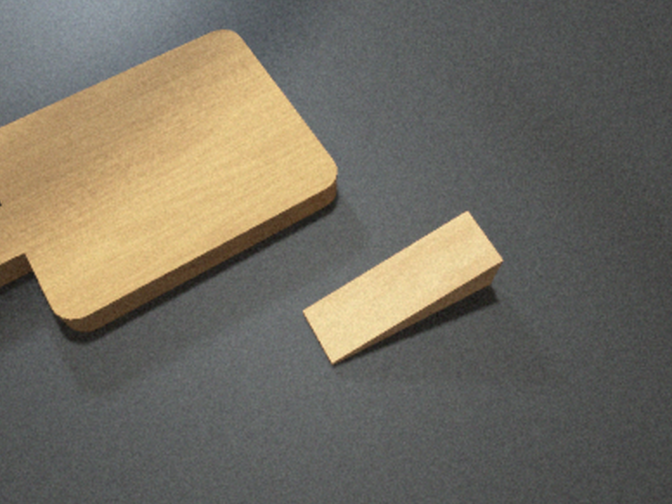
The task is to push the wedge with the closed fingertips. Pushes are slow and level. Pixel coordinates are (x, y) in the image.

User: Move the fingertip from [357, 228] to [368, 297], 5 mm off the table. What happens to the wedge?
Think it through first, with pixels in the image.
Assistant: In the image, it goes mostly down.
The center of mass is at [419, 281].
The push's line passes left of the center of mass.
Pushing down, left of the center of mass, turns it counterclockwise.
Answer: It slides, and turns counterclockwise by about 25° (seen from above).
